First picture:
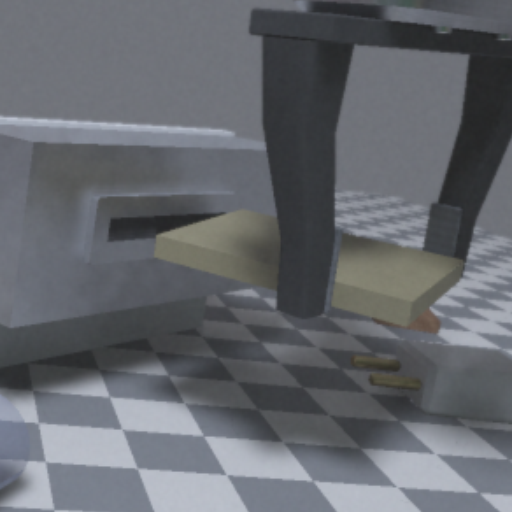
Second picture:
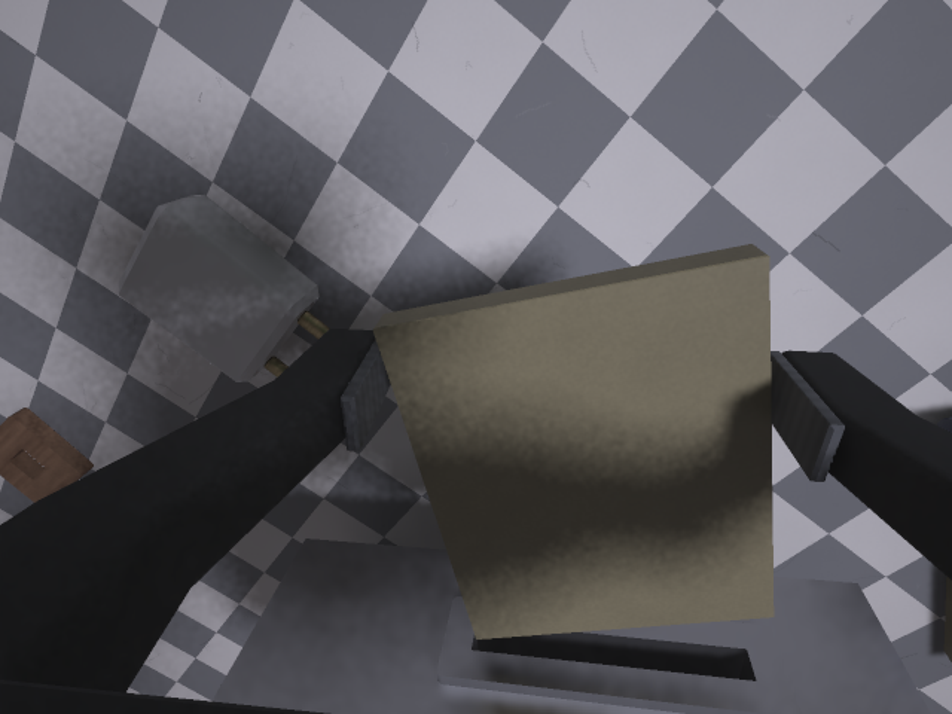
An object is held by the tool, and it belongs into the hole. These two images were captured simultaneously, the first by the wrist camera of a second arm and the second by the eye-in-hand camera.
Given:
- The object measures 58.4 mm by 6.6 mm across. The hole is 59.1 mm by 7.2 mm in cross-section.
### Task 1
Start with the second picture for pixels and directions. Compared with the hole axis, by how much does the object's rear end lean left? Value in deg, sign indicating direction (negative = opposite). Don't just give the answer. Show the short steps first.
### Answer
Leading end at [616, 615]
50 mm back along its center line: [579, 409]
If it were straight, that would be at [635, 407]
The difference has a component of 55.9 px left
At about 6.16 px/mm, that's 55.9 / 6.16 = 9.1 mm
Its rear end leans asin(9.1 / 50) = 10° that way, so its leading end points right
Answer: 10
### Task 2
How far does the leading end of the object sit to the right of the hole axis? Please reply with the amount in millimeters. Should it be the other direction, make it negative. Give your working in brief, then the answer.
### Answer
Leading end at [616, 615], hole at [607, 649]
Gap along the axis ≈ 12.7 mm
Pushed straight in, it lands at [612, 656]
Its miss has a component of 5.5 px right
Scale that way ≈ 4.84 px/mm
Offset = 5.5 / 4.84 = 1.1 mm
Answer: 1.1
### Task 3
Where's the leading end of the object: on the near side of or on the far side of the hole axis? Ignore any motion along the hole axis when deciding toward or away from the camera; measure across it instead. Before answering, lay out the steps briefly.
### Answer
The second picture: leading end at [616, 615], hole at [607, 649]
The first picture: leading end at [201, 231], hole at [170, 226]
Let g be the gap along the axis, d the offset away from the second picture's camera, and s the offset to the right in the second picture
s ≈ 1.1 mm
In the second picture it looks 6.5 mm out along the axis: 0.59 g + 0.8 d - 0.01 s = 6.5
In the first picture it looks 9.5 mm out along the axis: 0.8 g + 0.05 d - 0.59 s = 9.5
Solving: g = 12.8 mm, d = -1.3 mm
Answer: near side
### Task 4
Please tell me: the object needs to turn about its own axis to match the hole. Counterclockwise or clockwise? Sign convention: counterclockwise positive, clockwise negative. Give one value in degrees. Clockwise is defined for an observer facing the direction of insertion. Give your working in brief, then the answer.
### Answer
Across its leading end, its midline runs from [478, 626] to [767, 603]
Matched to the hole, that would run from [479, 619] to [770, 611]
So it's rolled about 3° counterclockwise
Answer: -3
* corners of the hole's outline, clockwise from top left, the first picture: [110, 218], [225, 212], [222, 232], [107, 242]
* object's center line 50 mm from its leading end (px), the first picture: [358, 270]
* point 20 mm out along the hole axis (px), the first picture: [221, 240]
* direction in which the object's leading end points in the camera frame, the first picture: [-0.82, -0.22, 0.52]
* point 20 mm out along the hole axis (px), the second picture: [613, 584]
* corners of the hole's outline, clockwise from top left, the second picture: [476, 621], [746, 649], [756, 681], [471, 650]
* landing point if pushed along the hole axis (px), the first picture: [169, 221]
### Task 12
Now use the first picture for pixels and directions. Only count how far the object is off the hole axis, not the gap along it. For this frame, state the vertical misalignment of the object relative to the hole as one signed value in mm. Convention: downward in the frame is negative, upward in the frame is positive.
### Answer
+1.2 mm
